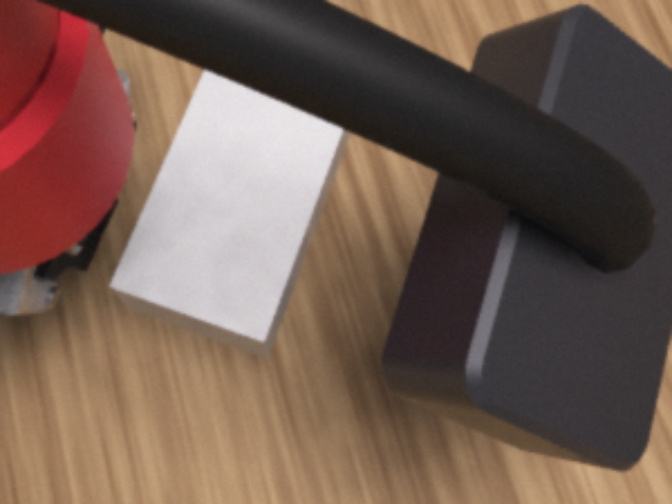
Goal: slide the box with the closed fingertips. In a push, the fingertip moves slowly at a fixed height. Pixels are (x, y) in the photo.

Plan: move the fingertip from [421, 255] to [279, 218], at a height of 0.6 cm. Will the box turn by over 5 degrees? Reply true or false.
false
